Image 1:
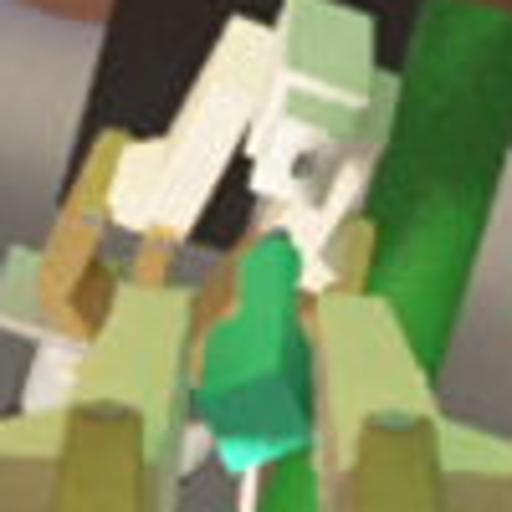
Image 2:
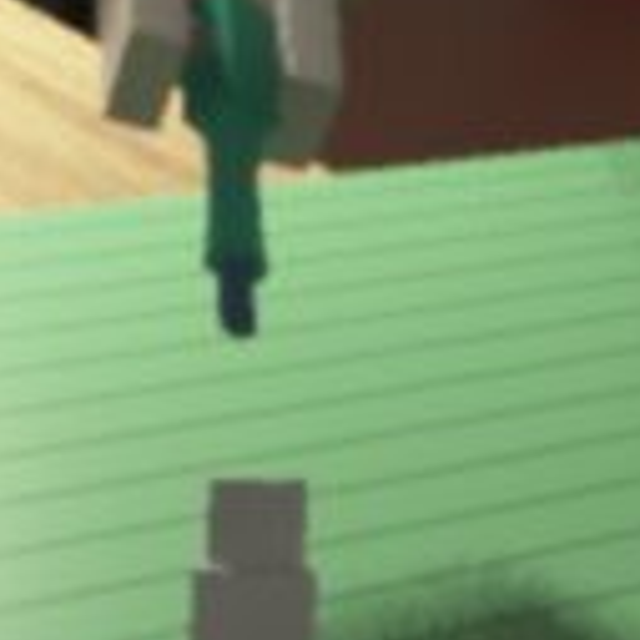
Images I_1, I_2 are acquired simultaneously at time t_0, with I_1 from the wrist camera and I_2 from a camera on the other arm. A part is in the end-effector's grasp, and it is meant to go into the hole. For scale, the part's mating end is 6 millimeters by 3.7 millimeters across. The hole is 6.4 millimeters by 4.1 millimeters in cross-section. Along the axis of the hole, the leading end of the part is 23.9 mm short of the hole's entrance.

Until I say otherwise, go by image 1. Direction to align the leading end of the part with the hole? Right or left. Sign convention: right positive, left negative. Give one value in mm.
+3

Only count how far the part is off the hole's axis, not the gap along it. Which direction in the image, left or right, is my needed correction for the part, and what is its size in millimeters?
Right, 3 mm

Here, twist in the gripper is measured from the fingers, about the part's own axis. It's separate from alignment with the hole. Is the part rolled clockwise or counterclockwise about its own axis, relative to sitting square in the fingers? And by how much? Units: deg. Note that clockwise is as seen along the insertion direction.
Hard to tell from this view: somewhere between 10° counterclockwise and 49° counterclockwise. A closer look or another angle would help.

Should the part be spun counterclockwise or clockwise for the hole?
Counterclockwise

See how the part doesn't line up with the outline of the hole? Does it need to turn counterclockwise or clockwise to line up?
counterclockwise

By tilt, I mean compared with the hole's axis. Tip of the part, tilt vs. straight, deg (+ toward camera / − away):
-14°

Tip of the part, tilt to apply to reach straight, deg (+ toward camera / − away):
14°
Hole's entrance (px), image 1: [303, 167]
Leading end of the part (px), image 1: [274, 239]
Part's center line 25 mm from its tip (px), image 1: [267, 304]
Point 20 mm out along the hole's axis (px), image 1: [296, 235]
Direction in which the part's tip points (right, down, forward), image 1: [0.08, -0.40, 0.91]
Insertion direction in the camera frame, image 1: [0.10, -0.60, 0.79]
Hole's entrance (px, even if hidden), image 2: [257, 495]
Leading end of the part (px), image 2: [237, 328]
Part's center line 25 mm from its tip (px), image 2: [233, 188]
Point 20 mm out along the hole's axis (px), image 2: [263, 354]
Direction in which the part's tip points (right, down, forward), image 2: [0.02, 0.91, -0.41]
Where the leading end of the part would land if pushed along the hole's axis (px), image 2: [230, 495]
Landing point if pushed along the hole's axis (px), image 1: [283, 158]
